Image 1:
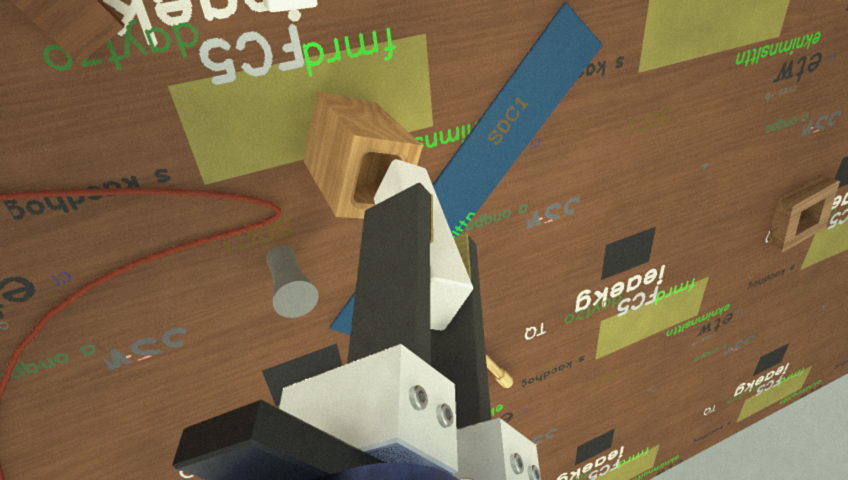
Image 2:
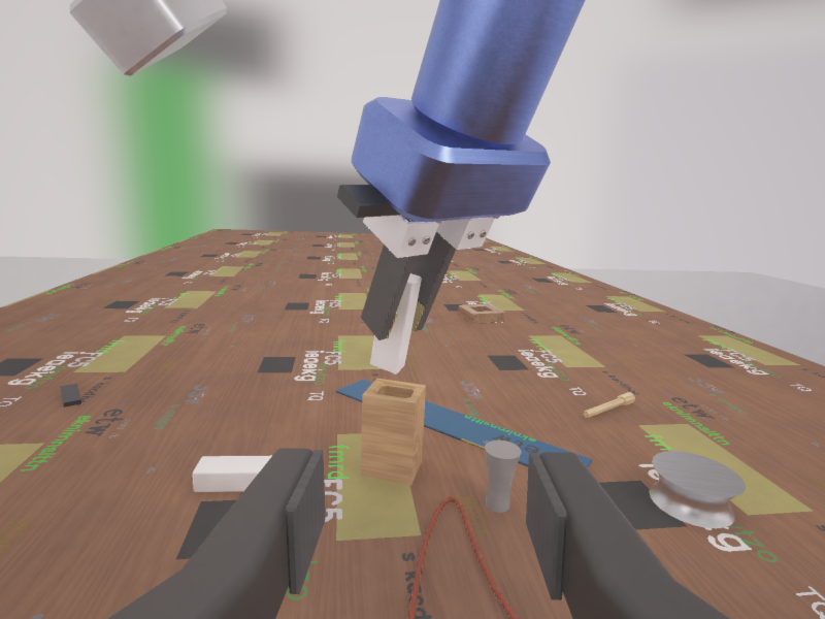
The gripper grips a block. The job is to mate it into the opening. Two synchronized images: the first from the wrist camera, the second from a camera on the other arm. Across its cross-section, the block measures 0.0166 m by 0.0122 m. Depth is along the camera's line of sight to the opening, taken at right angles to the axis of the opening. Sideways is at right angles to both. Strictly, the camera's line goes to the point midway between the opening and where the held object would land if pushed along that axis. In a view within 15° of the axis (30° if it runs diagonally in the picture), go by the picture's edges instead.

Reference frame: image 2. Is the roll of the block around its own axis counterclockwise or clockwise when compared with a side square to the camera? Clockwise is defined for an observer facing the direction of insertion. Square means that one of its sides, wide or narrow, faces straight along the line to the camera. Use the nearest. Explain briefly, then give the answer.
Across its tip, its midline runs from [374, 360] to [399, 369]
Square to the camera, that would run from [373, 362] to [401, 367]
So it's rolled about 20° clockwise
Answer: clockwise
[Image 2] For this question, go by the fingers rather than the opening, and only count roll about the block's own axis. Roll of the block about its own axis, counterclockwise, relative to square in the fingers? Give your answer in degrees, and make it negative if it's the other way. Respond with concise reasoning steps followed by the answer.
Across its tip, its midline runs from [374, 360] to [399, 369]
Square in the fingers, that would run from [379, 358] to [395, 372]
So it's rolled about 29° counterclockwise
Answer: 29
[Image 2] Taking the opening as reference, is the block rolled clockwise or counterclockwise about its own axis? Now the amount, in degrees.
7° clockwise
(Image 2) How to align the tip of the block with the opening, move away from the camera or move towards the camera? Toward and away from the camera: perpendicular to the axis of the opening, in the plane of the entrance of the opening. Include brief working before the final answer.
Image 2: tip at [387, 365], opening at [395, 389]
Image 1: tip at [399, 184], opening at [379, 181]
Let g be the gap along the axis, d the offset away from image 2's camera, and s the offset to the right in image 2
s ≈ -4.8 mm
In image 2 it looks 13.4 mm out along the axis: 0.92 g + 0.4 d = 13.4
In image 1 it looks 4.5 mm across the axis (right is positive): 0.84 d - 0.54 s = 4.5
Solving: g = 13.6 mm, d = 2.3 mm
Answer: towards
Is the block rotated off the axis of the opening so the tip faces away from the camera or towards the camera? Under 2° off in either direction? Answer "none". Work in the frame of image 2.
away
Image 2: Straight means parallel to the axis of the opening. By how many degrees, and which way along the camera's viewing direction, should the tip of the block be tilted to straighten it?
11° toward the camera
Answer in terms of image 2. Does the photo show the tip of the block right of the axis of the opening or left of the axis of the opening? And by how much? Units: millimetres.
4.8 mm left
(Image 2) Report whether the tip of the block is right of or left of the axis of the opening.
left
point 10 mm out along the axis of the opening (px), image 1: [389, 193]
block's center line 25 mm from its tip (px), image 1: [415, 233]
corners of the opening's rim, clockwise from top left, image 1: [365, 152], [405, 157], [391, 207], [353, 204]
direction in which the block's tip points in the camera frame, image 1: [-0.21, -0.63, 0.75]
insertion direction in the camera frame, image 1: [-0.40, -0.50, 0.77]
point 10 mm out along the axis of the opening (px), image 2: [395, 373]
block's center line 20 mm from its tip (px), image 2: [392, 333]
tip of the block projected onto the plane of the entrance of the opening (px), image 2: [386, 388]
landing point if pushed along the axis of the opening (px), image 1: [385, 167]
